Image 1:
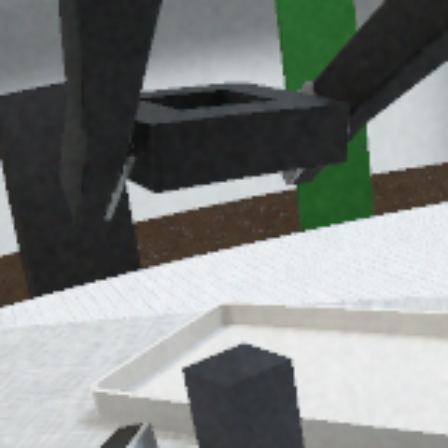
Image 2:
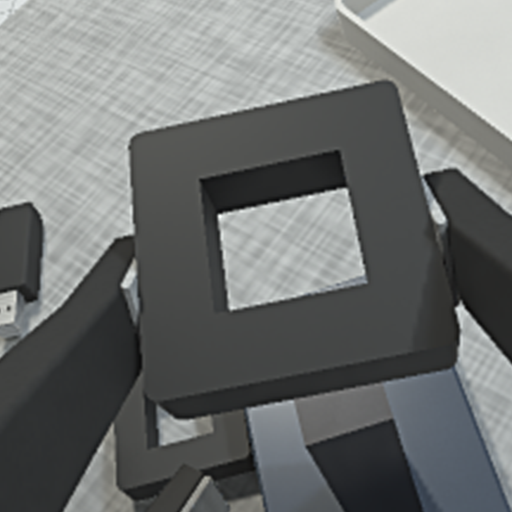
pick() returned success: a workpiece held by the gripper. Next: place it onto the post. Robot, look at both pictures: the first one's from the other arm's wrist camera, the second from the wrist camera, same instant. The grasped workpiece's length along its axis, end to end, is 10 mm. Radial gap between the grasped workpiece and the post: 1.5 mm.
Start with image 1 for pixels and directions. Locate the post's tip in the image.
(236, 363)

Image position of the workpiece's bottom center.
(206, 156)

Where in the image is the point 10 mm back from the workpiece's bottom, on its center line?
(205, 99)

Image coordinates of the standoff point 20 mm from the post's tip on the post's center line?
(219, 259)

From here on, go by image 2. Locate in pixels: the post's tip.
(337, 389)

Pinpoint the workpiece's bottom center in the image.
(292, 261)

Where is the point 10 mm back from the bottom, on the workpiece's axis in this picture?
(279, 228)

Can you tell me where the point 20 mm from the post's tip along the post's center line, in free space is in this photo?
(313, 335)

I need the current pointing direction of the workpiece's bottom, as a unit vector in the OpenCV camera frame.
[0.15, 0.46, 0.88]

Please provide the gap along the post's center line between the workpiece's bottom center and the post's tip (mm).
38 mm

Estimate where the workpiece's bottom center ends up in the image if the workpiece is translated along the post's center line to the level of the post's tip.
(342, 381)

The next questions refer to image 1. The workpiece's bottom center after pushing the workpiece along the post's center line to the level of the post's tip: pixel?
(237, 359)

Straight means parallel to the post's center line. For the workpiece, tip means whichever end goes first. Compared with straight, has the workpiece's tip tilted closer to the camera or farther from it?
Farther from the camera.

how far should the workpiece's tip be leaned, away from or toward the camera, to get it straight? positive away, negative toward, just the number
-7°

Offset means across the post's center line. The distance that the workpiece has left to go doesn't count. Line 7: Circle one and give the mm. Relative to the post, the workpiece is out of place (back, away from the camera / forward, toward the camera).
Back, away from the camera, 2 mm

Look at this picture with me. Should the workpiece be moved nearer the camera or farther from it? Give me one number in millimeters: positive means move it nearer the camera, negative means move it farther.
+2 mm

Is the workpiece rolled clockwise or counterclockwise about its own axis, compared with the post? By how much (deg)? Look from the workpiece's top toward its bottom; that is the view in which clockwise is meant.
Clockwise, 6°

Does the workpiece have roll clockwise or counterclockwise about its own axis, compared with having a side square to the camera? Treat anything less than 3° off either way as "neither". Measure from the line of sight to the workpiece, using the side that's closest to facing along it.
Counterclockwise
